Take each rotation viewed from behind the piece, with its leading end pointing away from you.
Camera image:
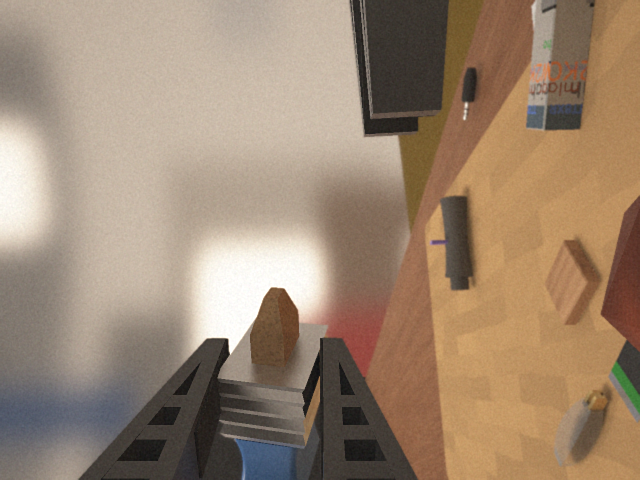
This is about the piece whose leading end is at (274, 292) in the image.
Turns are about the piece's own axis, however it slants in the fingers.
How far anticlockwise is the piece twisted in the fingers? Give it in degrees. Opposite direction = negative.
12
